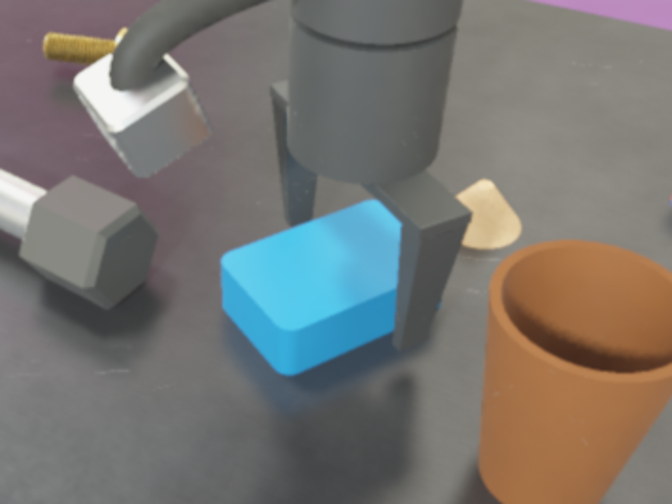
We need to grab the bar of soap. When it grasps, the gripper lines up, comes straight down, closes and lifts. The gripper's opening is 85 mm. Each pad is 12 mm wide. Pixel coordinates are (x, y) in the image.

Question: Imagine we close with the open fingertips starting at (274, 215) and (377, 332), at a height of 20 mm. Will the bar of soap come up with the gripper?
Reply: Yes.
